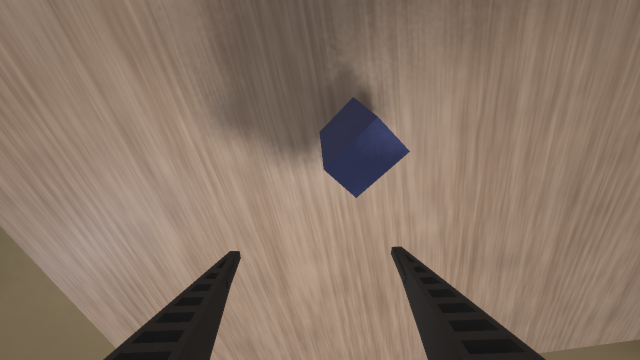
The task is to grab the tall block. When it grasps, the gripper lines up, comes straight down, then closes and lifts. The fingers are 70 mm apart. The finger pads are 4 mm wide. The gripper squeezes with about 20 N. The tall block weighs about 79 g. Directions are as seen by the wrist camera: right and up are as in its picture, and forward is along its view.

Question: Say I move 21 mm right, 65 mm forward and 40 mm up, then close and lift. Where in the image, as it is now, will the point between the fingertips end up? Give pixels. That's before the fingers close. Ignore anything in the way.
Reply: (346, 170)

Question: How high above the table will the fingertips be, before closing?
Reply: 43 mm

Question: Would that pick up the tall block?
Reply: No

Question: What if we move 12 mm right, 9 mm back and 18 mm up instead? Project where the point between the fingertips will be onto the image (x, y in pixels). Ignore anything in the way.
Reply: (344, 217)

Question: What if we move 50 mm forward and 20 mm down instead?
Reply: (317, 260)

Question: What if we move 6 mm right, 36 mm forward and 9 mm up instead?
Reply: (327, 219)

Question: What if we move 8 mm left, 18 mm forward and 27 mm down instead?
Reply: (302, 292)

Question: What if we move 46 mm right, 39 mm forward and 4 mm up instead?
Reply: (391, 227)

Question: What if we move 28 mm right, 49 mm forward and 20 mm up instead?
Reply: (359, 199)

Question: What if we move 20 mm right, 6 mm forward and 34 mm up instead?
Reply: (357, 179)
